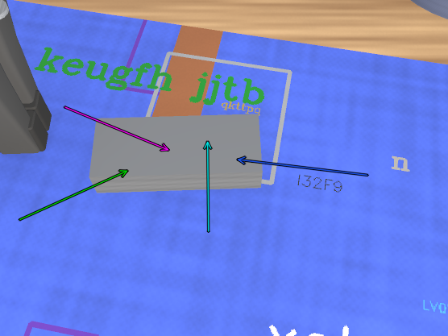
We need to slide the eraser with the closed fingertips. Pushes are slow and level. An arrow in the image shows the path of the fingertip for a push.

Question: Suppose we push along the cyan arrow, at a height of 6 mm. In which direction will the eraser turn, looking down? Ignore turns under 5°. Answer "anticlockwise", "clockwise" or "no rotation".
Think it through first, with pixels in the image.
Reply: The push goes from [208, 231] to [207, 142].
In the image, it goes mostly up.
The center of mass is at [178, 153].
The push's line passes right of the center of mass.
Pushing up, right of the center of mass, turns it counterclockwise.
Answer: anticlockwise
